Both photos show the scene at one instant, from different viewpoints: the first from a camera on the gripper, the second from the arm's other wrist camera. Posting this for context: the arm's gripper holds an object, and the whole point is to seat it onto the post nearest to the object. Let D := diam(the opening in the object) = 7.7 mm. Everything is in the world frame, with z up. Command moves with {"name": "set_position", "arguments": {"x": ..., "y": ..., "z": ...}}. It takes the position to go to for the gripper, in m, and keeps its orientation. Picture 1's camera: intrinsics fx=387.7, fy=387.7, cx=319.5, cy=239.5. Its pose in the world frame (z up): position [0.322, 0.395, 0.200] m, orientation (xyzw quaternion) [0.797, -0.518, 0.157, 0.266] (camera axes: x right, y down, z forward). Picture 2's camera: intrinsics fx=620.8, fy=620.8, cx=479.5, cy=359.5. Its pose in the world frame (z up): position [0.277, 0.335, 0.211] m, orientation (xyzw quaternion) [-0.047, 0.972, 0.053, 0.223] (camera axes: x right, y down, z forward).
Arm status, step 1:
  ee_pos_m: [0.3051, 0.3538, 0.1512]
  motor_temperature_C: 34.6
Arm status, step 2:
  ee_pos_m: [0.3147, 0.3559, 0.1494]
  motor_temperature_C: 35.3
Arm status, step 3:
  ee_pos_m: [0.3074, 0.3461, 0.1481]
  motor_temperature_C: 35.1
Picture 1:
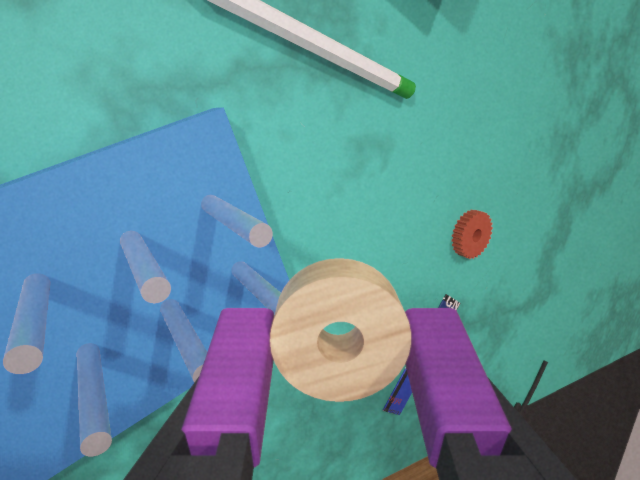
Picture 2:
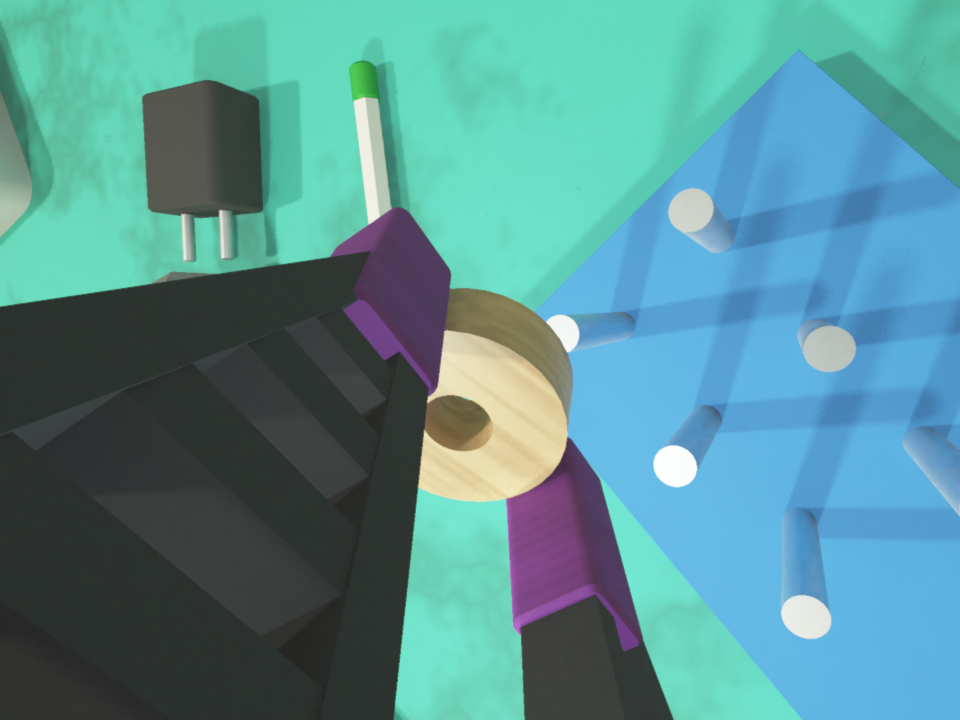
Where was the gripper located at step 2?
[0.3147, 0.3559, 0.1494]

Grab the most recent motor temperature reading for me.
35.1 C

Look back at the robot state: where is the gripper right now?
[0.3074, 0.3461, 0.1481]

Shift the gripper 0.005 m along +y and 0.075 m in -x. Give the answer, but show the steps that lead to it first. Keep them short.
Now at [0.3074, 0.3461, 0.1481]
Move by [-0.0750, 0.0050, 0.0000]
x: 0.3074 - 0.0750 = 0.2324
y: 0.3461 + 0.0050 = 0.3511
z: 0.1481 + 0.0000 = 0.1481
Final answer: {"name": "set_position", "arguments": {"x": 0.2324, "y": 0.3511, "z": 0.1481}}
